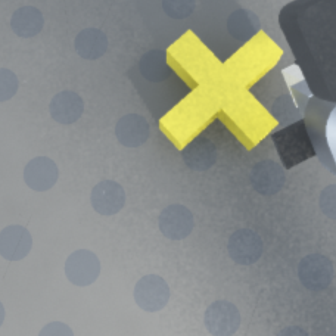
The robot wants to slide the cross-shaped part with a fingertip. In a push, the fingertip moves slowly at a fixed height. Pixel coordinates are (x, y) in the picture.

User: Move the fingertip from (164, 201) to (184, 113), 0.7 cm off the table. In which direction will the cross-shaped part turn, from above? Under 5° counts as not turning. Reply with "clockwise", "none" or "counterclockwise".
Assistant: clockwise
